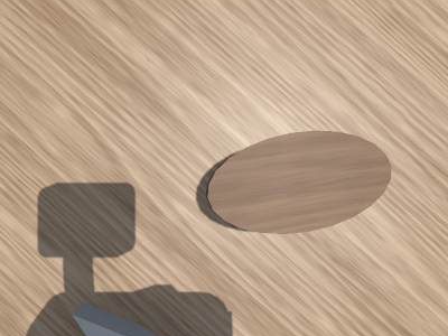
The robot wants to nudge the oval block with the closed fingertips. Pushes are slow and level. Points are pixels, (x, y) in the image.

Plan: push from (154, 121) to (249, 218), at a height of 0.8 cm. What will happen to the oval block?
It slides, and turns counterclockwise by about 40° (seen from above).
